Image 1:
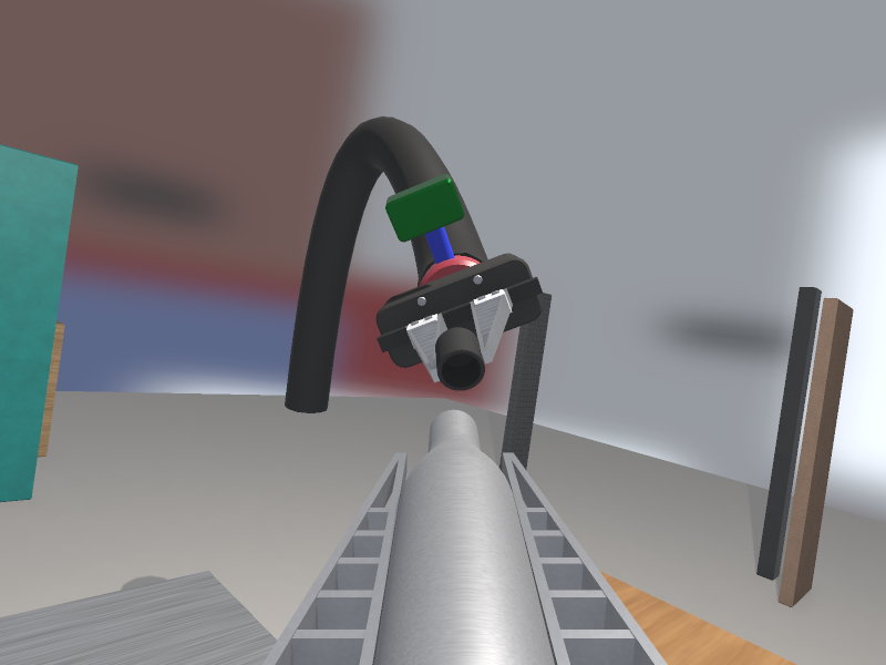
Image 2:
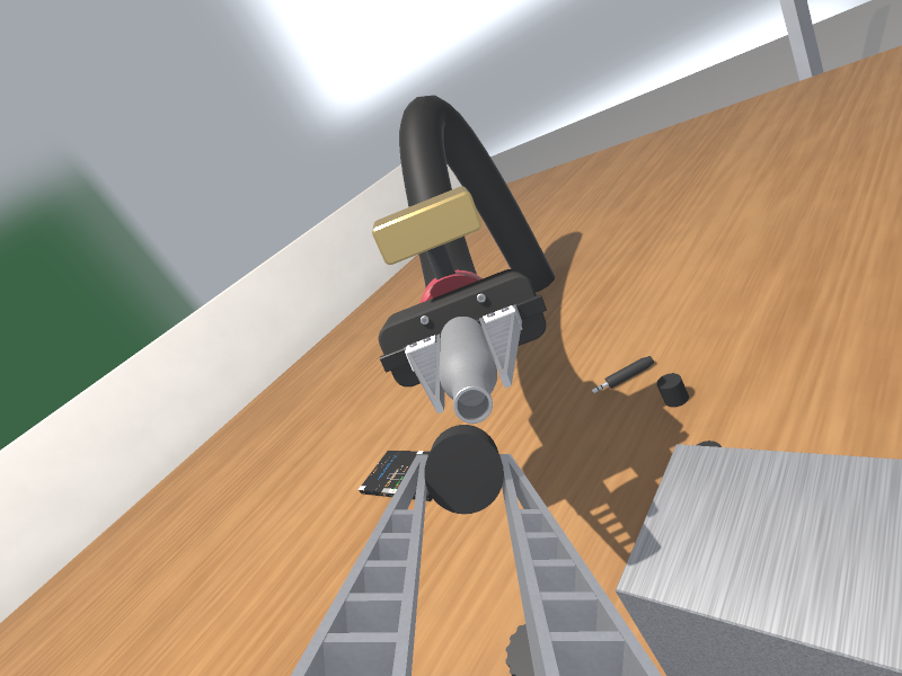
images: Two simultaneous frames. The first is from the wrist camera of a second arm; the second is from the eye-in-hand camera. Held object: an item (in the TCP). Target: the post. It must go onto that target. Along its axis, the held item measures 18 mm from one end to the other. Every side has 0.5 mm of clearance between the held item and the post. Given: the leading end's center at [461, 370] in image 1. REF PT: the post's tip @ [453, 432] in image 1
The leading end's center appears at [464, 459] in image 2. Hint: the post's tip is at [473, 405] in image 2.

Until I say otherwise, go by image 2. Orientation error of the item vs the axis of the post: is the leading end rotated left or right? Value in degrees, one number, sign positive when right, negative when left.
0
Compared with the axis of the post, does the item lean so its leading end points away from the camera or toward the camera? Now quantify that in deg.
14° away
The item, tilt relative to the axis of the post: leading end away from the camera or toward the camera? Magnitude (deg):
14° away
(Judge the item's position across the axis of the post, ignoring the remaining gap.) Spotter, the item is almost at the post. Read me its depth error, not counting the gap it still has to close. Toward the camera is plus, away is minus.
+2 mm
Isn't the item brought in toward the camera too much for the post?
Yes
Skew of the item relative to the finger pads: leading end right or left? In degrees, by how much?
1° right
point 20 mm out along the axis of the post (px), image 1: [452, 406]
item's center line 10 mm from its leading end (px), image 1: [458, 357]
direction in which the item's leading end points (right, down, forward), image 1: [0.05, 0.45, -0.89]
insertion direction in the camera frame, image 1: [0.00, 0.22, -0.98]
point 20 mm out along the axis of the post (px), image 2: [476, 427]
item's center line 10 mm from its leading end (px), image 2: [464, 467]
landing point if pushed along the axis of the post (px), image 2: [459, 400]
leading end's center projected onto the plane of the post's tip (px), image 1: [466, 420]
